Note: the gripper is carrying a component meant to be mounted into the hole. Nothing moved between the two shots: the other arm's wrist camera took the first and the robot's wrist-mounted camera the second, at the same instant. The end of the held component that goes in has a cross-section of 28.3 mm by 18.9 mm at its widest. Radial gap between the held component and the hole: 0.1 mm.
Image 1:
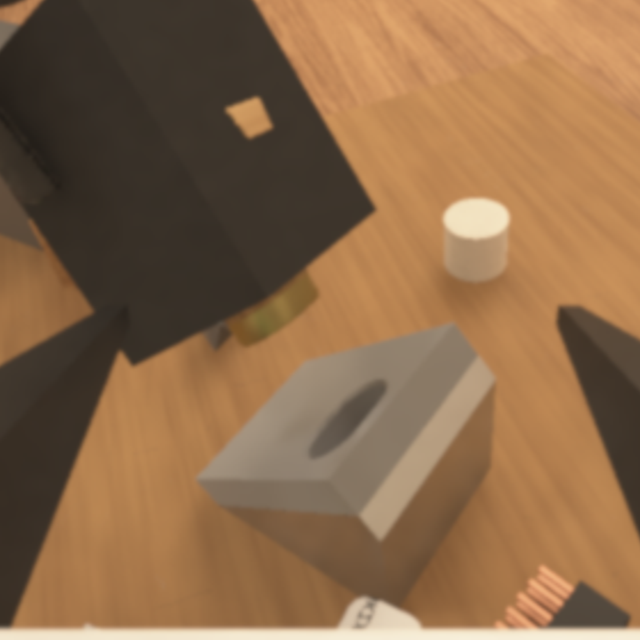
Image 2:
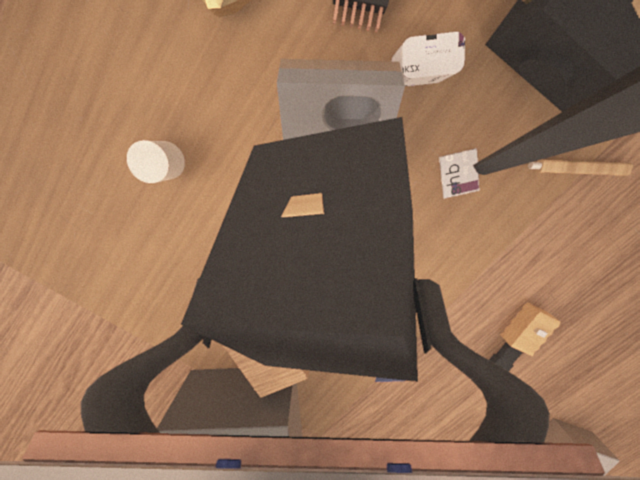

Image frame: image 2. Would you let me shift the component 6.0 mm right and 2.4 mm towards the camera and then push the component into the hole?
No. Tilt the component's back end 7° right, pivoting on its tip. Twist it 19° clockwise, as seen from its back end. Then make that move, and slide it straight in.
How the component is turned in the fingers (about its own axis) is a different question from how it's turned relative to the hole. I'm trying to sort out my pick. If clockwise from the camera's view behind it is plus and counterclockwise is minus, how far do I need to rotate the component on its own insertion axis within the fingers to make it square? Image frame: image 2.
19°
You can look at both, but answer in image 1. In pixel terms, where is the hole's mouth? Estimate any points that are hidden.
[345, 418]
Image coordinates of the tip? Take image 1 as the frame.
[282, 320]
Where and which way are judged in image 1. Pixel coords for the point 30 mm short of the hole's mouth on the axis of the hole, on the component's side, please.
[274, 332]
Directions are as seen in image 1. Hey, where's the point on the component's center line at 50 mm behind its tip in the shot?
[176, 153]
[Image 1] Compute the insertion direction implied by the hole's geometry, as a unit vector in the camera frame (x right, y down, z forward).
[0.60, 0.76, 0.24]
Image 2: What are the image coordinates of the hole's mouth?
[352, 115]
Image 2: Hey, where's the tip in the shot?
[341, 162]
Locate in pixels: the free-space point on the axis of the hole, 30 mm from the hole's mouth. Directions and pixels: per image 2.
[354, 157]
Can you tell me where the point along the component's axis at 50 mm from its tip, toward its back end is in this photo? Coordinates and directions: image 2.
[326, 257]
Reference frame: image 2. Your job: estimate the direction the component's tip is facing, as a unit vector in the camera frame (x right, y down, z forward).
[0.15, -0.83, 0.54]
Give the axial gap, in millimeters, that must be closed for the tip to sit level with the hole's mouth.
30.1 mm
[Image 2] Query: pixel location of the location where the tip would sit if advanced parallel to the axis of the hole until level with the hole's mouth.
[340, 120]
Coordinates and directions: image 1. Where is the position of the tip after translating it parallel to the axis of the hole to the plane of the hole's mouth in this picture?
[351, 404]
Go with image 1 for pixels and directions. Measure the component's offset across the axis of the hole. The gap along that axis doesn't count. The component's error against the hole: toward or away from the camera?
Away
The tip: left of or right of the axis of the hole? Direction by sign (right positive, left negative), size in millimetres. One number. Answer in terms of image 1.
3.5
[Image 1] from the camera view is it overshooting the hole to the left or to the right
to the right
